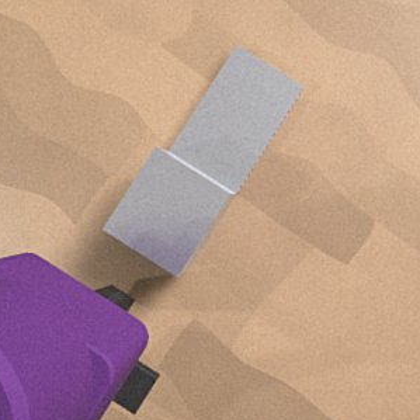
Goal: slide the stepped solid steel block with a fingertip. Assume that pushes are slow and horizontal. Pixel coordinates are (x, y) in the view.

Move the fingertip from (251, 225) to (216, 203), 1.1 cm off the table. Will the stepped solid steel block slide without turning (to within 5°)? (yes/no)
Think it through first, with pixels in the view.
In the view, it goes mostly left.
The center of mass is at (190, 187).
The push's line passes through the center of mass.
Pushing left, through the center of mass, slides it with almost no turn.
Answer: yes
